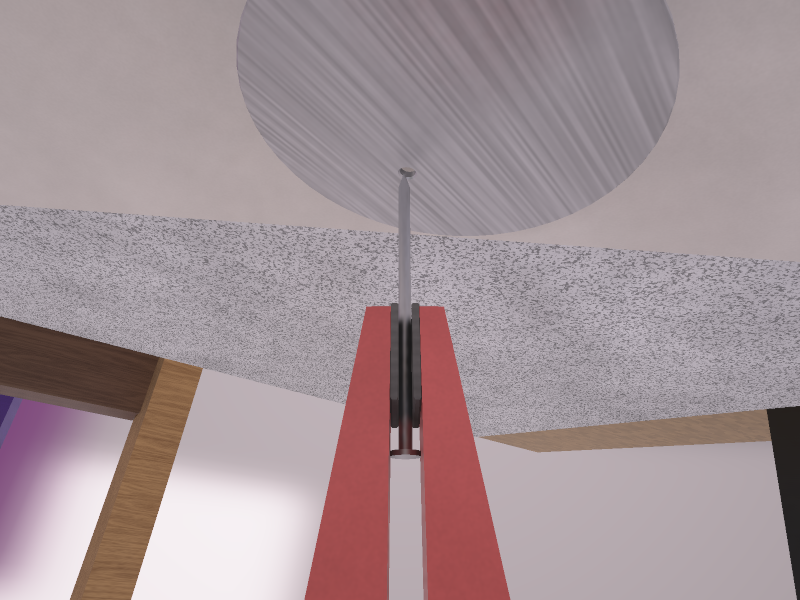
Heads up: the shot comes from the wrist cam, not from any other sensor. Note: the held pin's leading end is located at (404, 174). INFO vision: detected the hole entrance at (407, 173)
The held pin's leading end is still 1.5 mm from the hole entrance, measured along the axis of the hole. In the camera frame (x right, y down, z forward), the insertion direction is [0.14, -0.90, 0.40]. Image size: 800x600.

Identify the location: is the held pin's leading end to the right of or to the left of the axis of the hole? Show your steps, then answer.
Tip at (404, 174), hole at (407, 173)
Gap along the axis ≈ 1.5 mm
Pushed straight in, it lands at (404, 169)
Its miss has a component of 3.0 px to the left
Scale that way ≈ 4.02 px/mm
Offset = 3.0 / 4.02 = 0.7 mm
So: left
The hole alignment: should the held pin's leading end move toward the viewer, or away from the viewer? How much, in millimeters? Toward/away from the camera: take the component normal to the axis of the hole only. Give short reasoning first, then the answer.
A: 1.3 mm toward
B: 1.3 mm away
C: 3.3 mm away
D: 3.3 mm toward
Tip at (404, 174), hole at (407, 173)
Gap along the axis ≈ 1.5 mm
Pushed straight in, it lands at (404, 169)
Its miss has a component of 3.4 px toward the viewer
Scale that way ≈ 2.57 px/mm
Offset = 3.4 / 2.57 = 1.3 mm
So: B
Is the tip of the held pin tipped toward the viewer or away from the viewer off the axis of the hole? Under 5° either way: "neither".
neither
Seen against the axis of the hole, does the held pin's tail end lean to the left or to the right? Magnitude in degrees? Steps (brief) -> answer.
Tip at (404, 174)
50 mm back along its center line: (405, 369)
If it were straight, that would be at (371, 369)
The difference has a component of 33.0 px to the right
At about 4.89 px/mm, that's 33.0 / 4.89 = 6.7 mm
Its tail end leans asin(6.7 / 50) = 8° that way, so its tip points to the left
So: right, 8°
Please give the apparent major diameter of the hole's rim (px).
15 px
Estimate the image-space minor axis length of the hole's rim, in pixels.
10 px
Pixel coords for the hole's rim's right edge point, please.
(414, 174)
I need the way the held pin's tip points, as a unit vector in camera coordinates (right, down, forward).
[0.00, -0.90, 0.43]
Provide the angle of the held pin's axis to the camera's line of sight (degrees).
50°
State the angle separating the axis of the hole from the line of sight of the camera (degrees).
52°
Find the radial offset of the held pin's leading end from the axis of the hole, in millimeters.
1.5 mm
